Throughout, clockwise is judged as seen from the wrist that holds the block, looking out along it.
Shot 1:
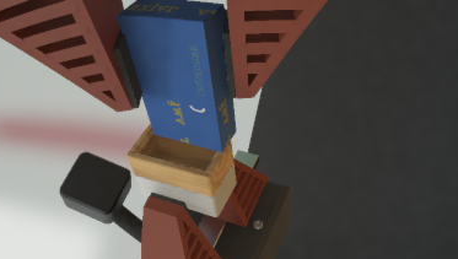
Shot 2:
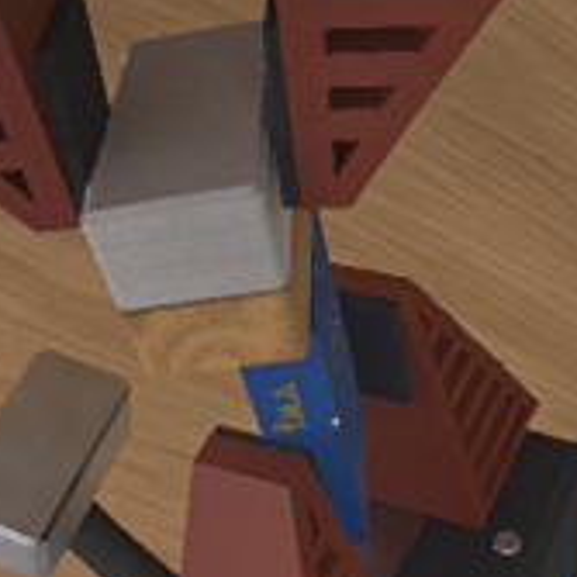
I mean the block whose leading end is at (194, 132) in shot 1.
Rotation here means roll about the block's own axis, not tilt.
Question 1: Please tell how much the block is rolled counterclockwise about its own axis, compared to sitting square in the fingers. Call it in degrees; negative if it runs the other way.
-26
